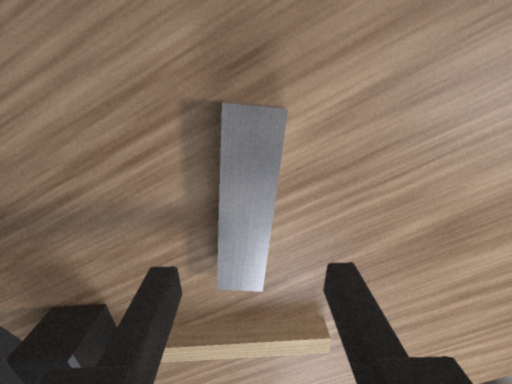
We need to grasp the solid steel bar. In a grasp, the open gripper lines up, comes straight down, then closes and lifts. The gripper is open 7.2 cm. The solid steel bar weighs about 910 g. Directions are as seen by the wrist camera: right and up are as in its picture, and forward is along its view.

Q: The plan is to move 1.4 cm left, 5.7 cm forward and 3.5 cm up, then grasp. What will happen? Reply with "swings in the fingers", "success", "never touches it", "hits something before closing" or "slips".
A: success

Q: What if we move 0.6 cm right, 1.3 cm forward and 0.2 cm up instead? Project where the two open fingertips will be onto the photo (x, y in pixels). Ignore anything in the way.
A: (200, 267) and (328, 264)

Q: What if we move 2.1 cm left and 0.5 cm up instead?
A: (139, 271) and (283, 268)

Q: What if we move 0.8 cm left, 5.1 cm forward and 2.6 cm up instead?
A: (192, 217) and (292, 215)

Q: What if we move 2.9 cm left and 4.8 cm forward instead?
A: (162, 253) and (264, 251)

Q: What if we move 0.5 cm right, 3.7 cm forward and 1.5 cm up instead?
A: (207, 236) and (316, 234)

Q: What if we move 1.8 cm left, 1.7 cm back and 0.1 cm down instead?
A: (123, 297) and (293, 293)

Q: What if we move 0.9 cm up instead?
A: (180, 262) and (324, 258)
